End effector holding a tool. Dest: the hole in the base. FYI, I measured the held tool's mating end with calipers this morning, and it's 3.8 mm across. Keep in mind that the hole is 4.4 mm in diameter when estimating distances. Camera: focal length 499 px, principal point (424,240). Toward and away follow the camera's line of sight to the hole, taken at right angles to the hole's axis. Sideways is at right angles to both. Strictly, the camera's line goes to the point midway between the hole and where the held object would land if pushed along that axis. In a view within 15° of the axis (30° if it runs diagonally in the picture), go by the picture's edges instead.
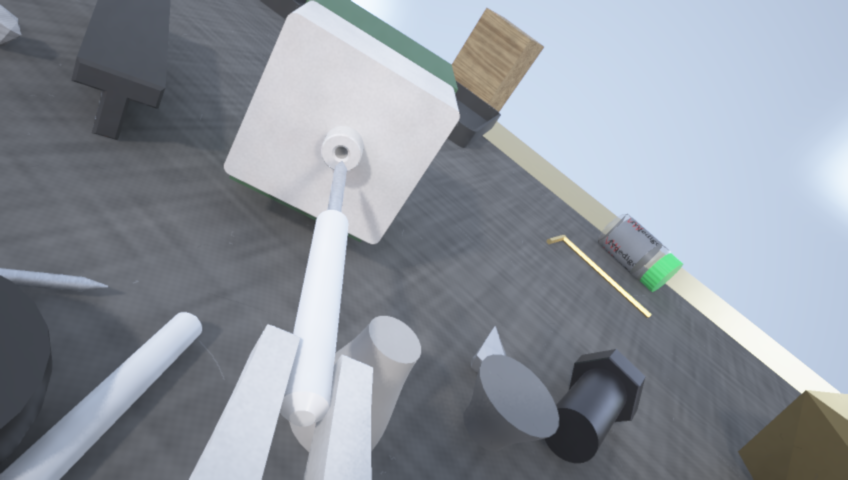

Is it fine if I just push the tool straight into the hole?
No. Swing the tool's tail end 4° left, pivoting on its tip. Move the tool 1.0 mm left. Then slide it straight in.
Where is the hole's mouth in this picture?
(341,153)
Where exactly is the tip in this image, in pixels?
(341,161)
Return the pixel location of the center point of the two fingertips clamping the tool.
(313,356)
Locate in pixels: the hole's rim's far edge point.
(339,159)
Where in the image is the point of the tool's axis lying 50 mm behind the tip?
(328,252)
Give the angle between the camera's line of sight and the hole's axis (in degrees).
24°
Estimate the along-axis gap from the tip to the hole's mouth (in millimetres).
4.6 mm
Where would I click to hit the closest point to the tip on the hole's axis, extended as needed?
(339,159)
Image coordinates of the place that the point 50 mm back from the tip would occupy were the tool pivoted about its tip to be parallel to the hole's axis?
(314,246)
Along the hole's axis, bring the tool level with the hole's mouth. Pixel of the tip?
(343,155)
